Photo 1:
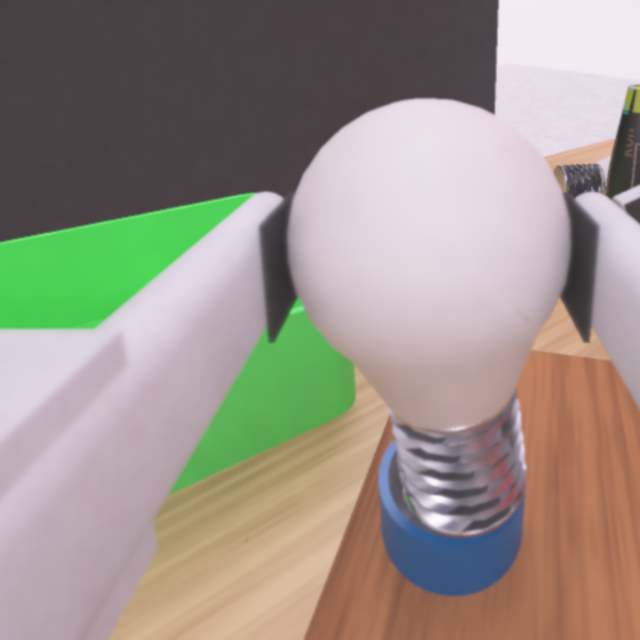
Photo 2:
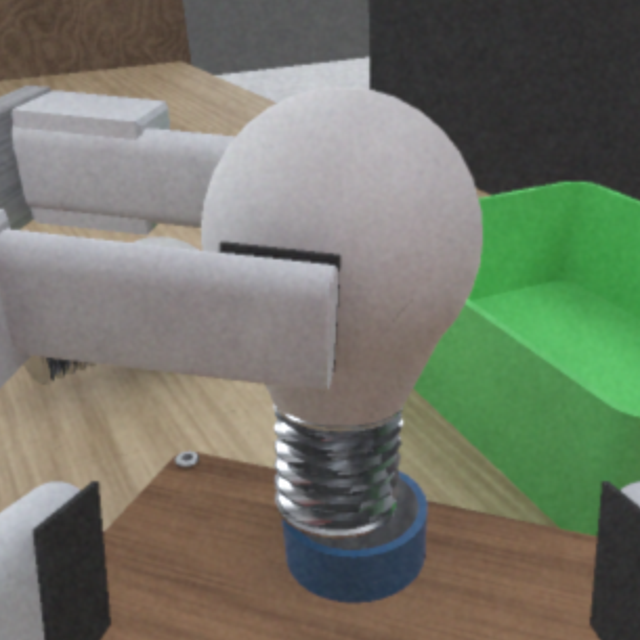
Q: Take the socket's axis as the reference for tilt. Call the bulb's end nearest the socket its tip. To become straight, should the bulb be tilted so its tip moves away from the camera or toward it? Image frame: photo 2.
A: It should be tilted so its tip moves away from the camera.
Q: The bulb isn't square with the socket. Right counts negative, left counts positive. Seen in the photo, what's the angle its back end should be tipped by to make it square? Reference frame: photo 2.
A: 3.3°
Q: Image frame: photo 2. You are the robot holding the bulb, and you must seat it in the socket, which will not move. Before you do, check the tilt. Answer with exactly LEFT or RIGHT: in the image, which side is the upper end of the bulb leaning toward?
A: RIGHT
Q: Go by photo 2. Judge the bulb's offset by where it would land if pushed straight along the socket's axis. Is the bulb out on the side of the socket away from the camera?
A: No
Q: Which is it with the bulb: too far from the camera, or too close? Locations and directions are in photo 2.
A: Too close to the camera, 1.9 mm.
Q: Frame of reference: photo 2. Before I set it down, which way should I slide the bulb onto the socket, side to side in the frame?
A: Right
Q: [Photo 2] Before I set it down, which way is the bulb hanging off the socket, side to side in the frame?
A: Left
